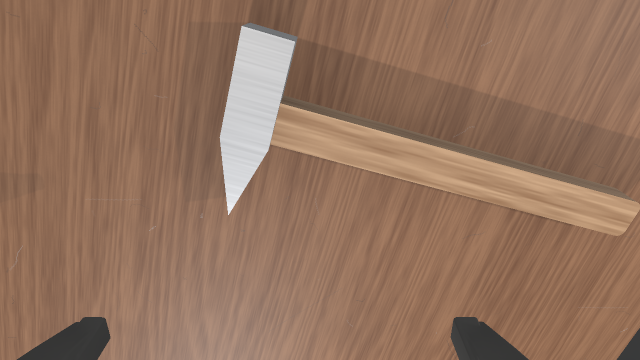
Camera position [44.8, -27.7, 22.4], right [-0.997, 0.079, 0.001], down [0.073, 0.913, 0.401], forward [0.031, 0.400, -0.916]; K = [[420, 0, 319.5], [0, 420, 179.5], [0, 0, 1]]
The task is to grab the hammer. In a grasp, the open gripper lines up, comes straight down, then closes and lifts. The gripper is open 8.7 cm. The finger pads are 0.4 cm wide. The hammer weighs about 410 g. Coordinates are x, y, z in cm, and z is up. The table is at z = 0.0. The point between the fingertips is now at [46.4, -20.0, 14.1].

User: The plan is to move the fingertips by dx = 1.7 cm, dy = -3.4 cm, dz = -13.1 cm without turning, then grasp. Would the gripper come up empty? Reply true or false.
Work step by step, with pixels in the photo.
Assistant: Open fingertips: [175, 90] and [347, 90]
Their height above the table: 1.1 cm
Way in: clear.
The fingers overlap it by 1.4 cm from their tips.
Width at the pads: 2.7 cm
Once gripped, the pads press on it about 15° from head-on.
Weight: about 410 g
Center of mass: [281, 116], 1.7 cm horizontally from the middle of where it's gripped
The pads can hold that.
Answer: false
